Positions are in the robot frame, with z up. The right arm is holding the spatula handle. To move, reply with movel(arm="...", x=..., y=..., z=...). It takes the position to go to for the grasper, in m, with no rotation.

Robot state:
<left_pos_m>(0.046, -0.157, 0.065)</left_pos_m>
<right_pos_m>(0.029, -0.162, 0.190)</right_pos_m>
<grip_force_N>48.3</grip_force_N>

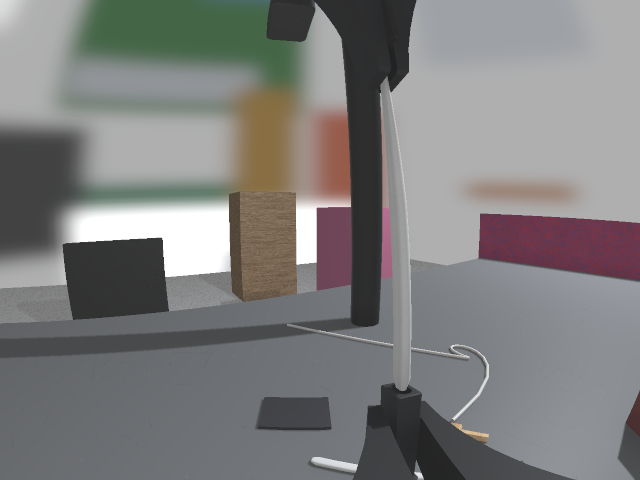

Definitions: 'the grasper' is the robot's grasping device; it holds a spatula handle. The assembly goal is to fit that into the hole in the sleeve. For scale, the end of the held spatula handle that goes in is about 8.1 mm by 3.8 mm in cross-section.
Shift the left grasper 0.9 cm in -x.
movel(arm="left", x=0.037, y=-0.157, z=0.065)
